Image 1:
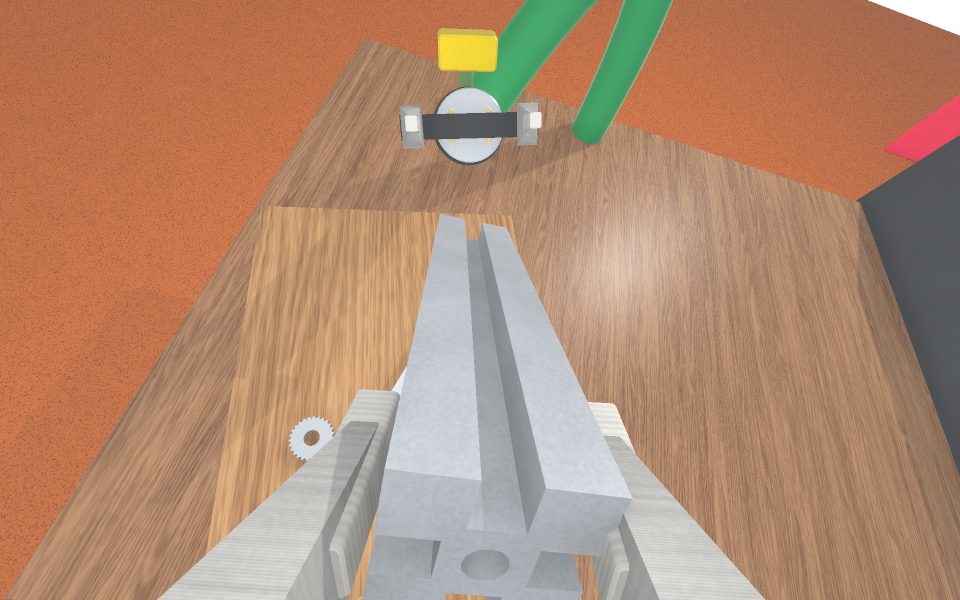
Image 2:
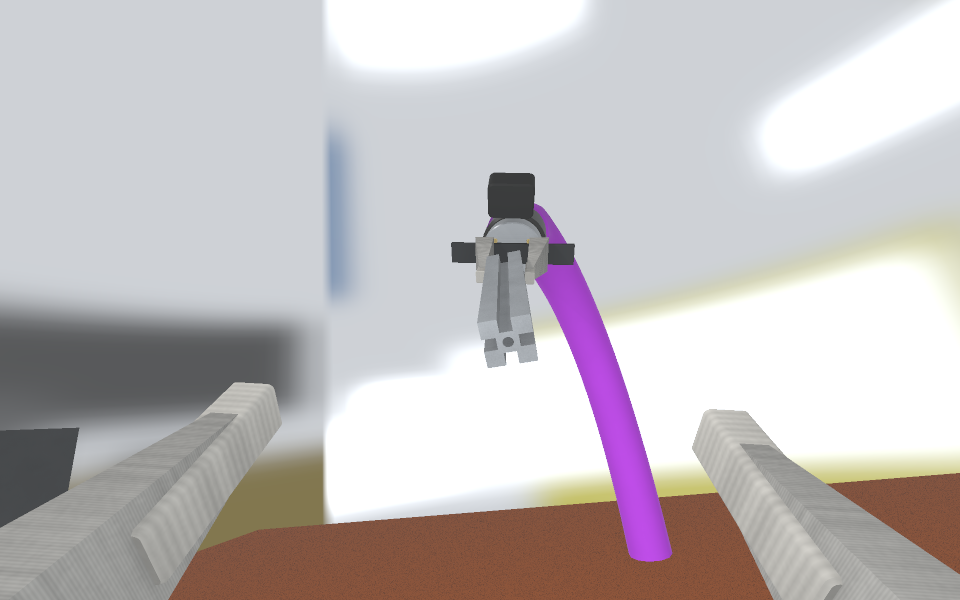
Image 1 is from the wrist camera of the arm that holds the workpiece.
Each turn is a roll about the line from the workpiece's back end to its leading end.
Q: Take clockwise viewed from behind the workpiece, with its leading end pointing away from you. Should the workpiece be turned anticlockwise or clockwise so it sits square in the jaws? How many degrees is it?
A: anticlockwise, 11°
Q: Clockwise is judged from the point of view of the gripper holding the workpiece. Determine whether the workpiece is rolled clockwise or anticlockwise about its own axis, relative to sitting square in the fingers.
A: clockwise
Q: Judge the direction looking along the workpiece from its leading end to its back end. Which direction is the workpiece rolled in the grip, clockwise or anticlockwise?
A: anticlockwise
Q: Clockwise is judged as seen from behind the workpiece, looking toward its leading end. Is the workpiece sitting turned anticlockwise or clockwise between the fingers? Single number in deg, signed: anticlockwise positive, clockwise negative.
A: -11
